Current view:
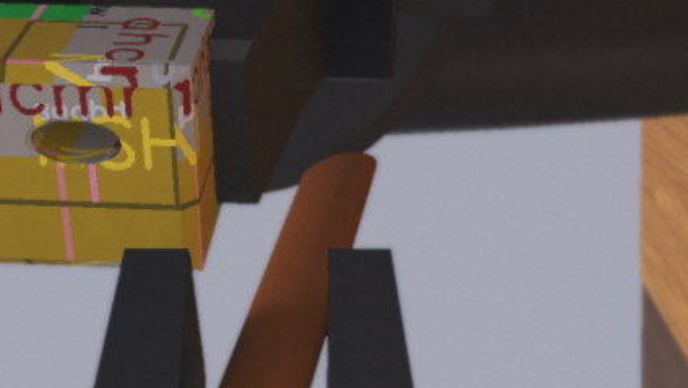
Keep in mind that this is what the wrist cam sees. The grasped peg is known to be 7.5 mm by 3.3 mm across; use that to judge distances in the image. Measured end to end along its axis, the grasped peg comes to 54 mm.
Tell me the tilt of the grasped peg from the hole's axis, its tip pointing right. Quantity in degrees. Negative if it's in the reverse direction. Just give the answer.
5

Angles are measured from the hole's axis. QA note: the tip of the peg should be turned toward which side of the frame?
Left

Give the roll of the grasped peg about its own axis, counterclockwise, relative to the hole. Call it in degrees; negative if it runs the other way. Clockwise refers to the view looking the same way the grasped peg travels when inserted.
24

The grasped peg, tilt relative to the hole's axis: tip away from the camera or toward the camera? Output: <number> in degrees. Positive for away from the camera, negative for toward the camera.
-2

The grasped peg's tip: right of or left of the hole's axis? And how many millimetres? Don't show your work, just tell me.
23 mm right

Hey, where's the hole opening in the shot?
x=74, y=144

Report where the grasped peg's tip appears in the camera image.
x=339, y=171

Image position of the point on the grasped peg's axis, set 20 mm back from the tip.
x=299, y=284

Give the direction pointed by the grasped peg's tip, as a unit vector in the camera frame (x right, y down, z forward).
[0.15, -0.57, 0.81]

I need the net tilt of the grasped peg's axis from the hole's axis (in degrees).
5
